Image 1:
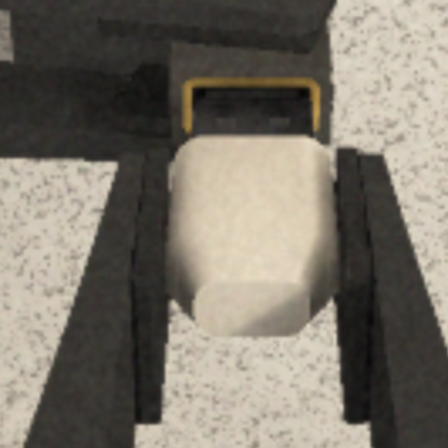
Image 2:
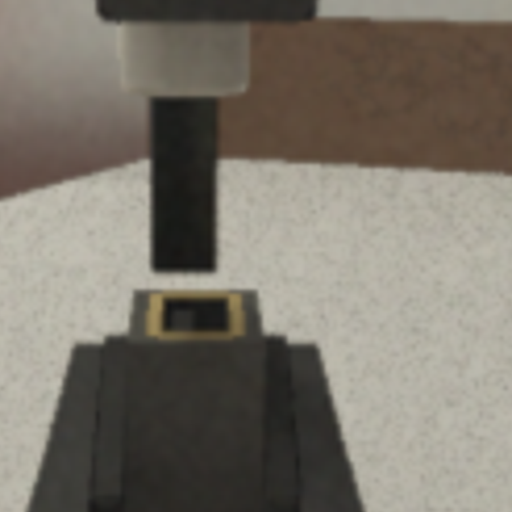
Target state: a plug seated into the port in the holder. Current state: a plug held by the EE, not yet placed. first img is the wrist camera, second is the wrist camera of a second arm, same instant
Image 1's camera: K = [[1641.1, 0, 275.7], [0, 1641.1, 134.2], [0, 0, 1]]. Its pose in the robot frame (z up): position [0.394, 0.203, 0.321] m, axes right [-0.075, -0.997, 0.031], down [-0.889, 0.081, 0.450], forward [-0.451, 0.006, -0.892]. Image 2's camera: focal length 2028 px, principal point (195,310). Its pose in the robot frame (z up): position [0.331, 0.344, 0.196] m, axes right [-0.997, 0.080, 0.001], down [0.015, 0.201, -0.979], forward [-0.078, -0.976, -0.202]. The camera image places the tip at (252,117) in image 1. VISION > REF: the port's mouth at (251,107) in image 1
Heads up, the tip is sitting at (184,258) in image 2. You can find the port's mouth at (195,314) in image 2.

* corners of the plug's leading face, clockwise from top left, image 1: (193,97), (312,97), (311,137), (194,137)
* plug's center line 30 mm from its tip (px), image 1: (252,272)
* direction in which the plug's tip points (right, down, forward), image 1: [-0.01, -0.45, 0.89]
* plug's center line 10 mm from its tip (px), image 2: (184,113)
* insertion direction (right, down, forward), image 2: [0.00, 0.98, 0.22]
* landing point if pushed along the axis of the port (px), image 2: (184,313)
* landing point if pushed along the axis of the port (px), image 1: (252,100)
